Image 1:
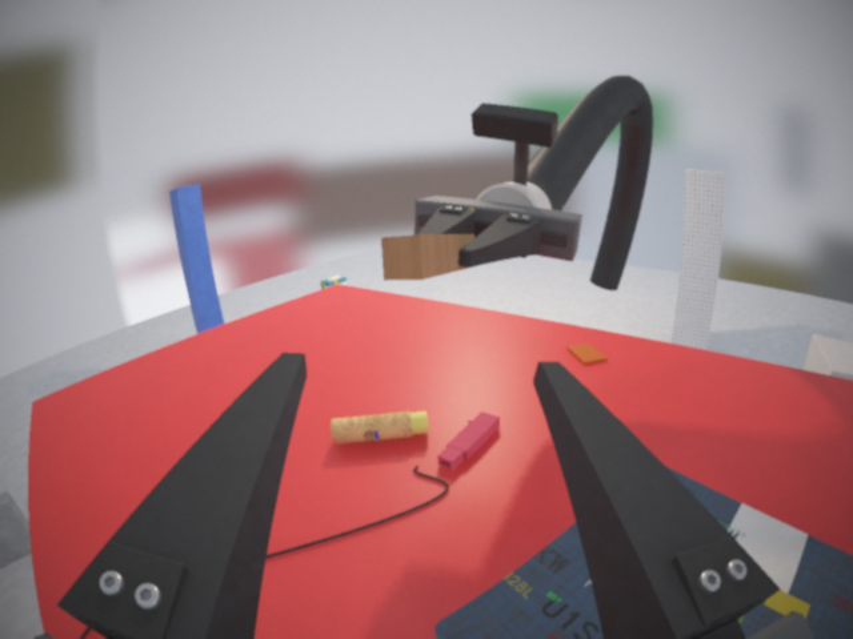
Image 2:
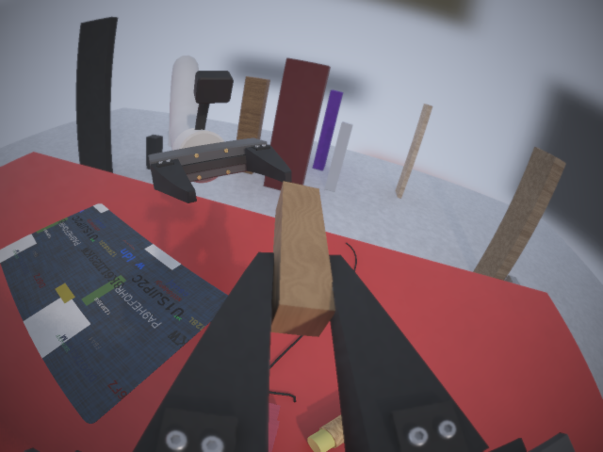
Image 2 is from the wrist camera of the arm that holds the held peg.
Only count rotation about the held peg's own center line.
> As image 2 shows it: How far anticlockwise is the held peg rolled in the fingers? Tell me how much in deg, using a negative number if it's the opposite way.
-10
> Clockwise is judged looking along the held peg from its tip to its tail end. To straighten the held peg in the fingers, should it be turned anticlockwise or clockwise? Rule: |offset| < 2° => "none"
Clockwise
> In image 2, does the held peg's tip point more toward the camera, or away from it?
Away
